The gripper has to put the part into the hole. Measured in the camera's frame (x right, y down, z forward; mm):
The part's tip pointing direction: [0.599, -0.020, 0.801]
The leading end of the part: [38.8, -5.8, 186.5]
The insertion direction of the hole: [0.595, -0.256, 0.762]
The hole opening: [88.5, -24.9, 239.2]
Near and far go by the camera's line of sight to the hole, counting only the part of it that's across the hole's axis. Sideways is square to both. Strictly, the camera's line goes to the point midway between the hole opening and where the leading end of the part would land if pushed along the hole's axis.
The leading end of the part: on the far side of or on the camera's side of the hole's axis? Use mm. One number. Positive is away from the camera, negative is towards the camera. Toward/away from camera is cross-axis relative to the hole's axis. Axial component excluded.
+6

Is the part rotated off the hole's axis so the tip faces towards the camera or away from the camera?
away

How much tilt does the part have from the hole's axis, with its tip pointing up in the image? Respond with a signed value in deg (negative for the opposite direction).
-12
